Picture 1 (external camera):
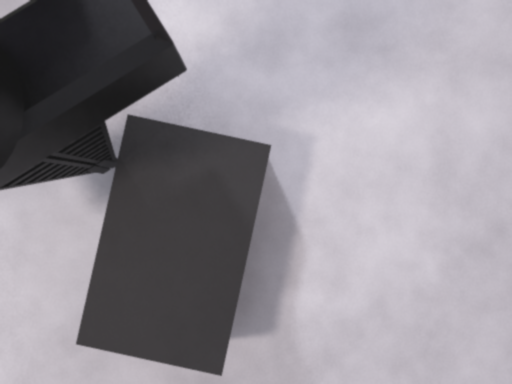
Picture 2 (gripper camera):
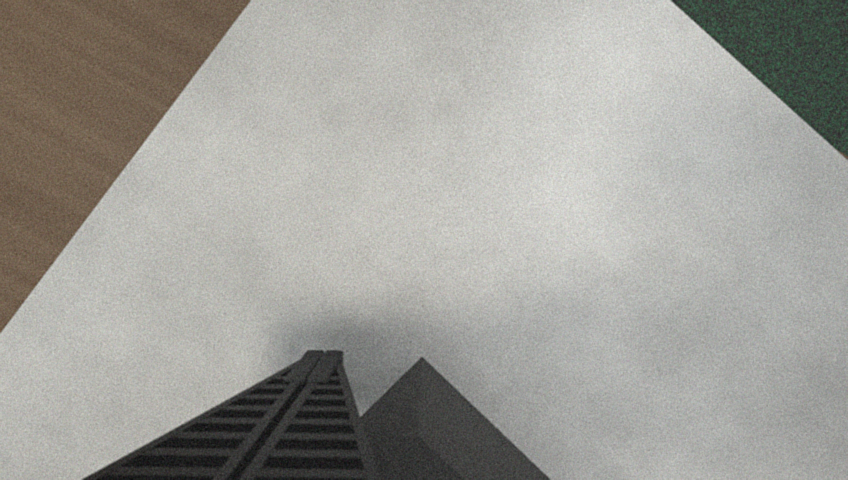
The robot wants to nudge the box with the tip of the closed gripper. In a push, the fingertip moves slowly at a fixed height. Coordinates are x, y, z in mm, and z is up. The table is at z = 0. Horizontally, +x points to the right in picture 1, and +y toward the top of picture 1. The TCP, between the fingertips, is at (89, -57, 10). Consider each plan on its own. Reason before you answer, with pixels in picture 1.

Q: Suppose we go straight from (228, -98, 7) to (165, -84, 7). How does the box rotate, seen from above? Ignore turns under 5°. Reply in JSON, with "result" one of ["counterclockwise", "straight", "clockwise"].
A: Center of mass: (183, 239)
Path: (328, 225) to (228, 203)
Looking along the push, its line passes 25 mm right of the center of mass.
Pushing on the right turns it counterclockwise.
Answer: {"result": "counterclockwise"}

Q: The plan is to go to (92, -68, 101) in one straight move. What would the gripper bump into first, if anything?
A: Path of the gripper's tip: (105, 159) to (26, 164)
Height above the table: 10 mm to 101 mm
Nothing is in the way.
Answer: Nothing

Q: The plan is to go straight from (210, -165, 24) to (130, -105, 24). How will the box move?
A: Center of mass: (183, 239)
Path: (304, 342) to (166, 239)
Looking along the push, its line passes 7 mm left of the center of mass.
Pushing on the left turns it clockwise.
Answer: It slides, and turns clockwise by about 35° (seen from above).

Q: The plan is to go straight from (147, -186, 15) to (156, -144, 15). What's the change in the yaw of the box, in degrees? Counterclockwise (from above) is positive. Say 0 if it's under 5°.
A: Center of mass: (183, 239)
Path: (196, 372) to (212, 303)
Looking along the push, its line passes 23 mm right of the center of mass.
Pushing on the right turns it counterclockwise.
Answer: 16

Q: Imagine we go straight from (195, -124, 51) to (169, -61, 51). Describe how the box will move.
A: Center of mass: (183, 239)
Path: (279, 281) to (230, 160)
Looking along the push, its line passes 42 mm right of the center of mass.
Pushing on the right turns it counterclockwise.
Answer: It slides, and turns counterclockwise by about 20° (seen from above).
